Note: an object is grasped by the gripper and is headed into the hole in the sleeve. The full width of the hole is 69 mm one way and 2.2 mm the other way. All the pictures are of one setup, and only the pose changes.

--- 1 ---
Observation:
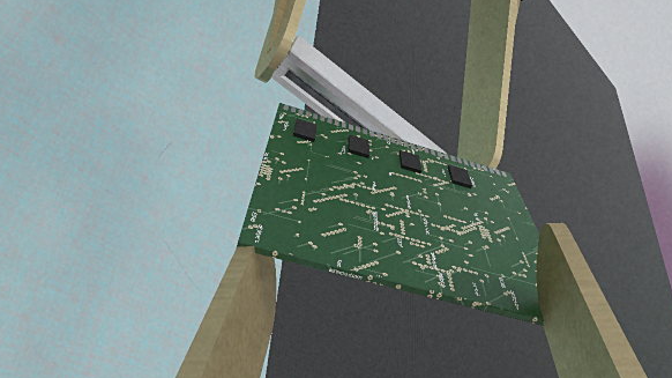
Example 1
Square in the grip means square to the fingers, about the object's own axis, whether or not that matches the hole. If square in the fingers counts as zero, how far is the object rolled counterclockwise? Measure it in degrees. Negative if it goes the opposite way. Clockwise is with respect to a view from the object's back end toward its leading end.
-21
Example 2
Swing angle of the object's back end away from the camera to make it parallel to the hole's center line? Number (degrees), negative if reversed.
-1
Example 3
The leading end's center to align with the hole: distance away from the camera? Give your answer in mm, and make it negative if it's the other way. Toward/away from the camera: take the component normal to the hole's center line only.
+5.5

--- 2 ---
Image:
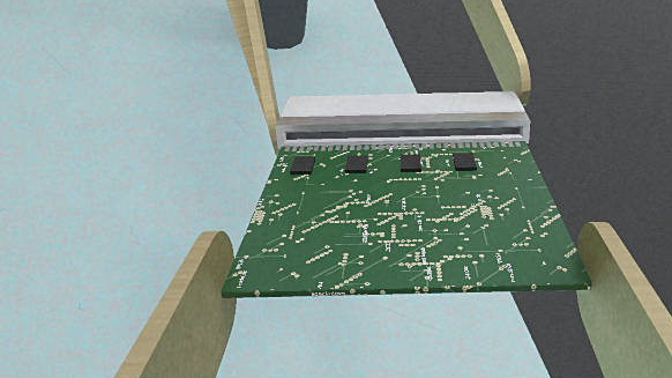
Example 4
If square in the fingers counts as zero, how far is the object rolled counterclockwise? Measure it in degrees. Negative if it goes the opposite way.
0
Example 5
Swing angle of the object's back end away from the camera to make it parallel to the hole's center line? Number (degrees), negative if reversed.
0
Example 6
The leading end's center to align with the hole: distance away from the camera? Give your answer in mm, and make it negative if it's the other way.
0.0

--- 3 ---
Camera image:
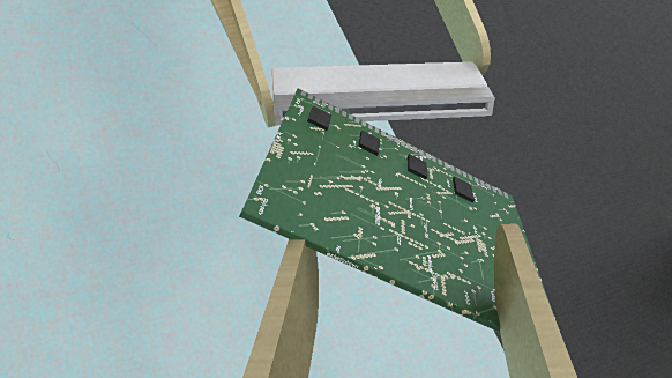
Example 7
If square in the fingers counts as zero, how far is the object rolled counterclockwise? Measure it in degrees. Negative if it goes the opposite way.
-30
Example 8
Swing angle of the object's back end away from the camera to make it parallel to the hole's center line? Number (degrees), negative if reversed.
+13
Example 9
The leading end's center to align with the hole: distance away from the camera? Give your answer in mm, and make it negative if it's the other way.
+9.5
